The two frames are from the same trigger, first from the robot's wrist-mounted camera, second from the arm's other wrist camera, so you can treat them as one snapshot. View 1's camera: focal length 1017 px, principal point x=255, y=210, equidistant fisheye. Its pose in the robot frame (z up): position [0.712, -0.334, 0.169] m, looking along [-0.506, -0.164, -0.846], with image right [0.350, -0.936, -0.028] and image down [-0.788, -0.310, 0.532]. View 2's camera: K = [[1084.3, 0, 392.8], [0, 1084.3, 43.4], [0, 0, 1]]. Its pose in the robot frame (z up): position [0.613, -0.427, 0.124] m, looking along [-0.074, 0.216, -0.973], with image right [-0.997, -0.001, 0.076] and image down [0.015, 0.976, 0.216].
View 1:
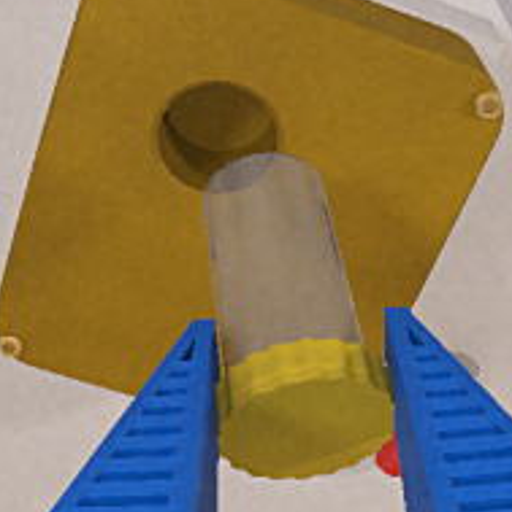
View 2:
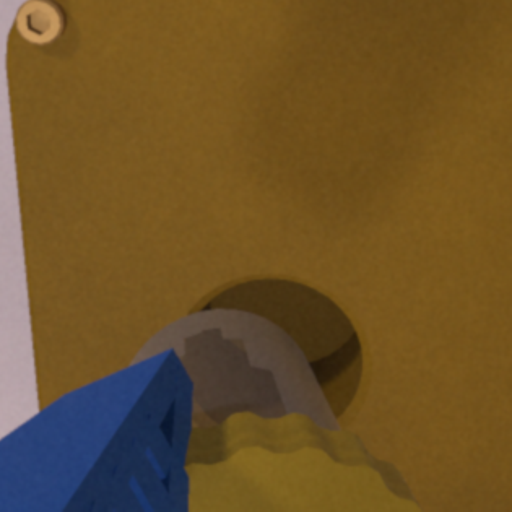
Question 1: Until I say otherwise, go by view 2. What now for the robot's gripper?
Swing the grasped tube's tail end 9° left and 16° away from the camera, pivoting on its leading end. Move the grasped tube 5 mm right and 7 mm away from the camera. Then push it straight in.
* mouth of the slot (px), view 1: x=217, y=142
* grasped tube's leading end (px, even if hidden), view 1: x=262, y=195
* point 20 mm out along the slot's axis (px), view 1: x=213, y=188
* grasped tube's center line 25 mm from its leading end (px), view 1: x=283, y=301
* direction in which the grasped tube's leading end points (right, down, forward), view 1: [-0.13, -0.69, 0.71]
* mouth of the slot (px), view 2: x=271, y=367
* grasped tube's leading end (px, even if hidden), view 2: x=217, y=405
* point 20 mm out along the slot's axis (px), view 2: x=252, y=456
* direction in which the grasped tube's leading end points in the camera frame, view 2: [-0.22, 0.01, 0.98]
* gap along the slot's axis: 23 mm
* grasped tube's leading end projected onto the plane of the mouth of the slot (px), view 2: x=245, y=309
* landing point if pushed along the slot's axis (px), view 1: x=262, y=142
